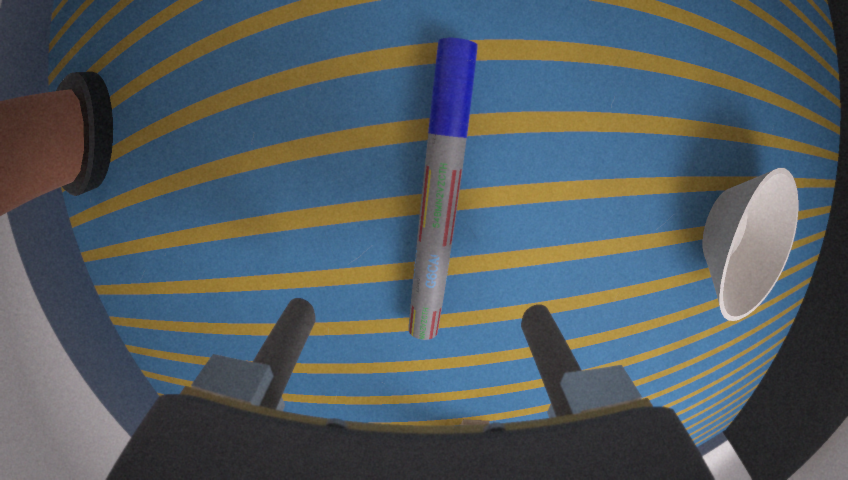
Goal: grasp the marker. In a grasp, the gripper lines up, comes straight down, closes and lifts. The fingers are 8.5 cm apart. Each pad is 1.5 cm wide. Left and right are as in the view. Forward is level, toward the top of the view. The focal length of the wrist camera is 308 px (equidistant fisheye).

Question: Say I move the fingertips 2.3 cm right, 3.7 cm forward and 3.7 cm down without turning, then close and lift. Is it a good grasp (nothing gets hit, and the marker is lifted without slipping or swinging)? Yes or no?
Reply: Yes

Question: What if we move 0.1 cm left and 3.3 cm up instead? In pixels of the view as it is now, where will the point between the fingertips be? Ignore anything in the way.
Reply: (415, 381)

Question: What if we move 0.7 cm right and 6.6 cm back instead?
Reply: (432, 414)
